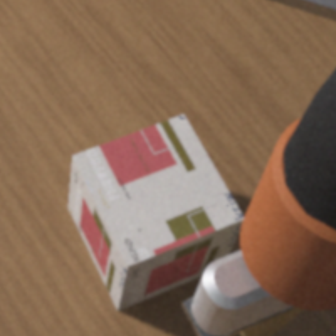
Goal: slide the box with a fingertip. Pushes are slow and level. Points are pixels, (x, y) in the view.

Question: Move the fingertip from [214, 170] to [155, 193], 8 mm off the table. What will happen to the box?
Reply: It slides, and turns counterclockwise by about 25° (seen from above).
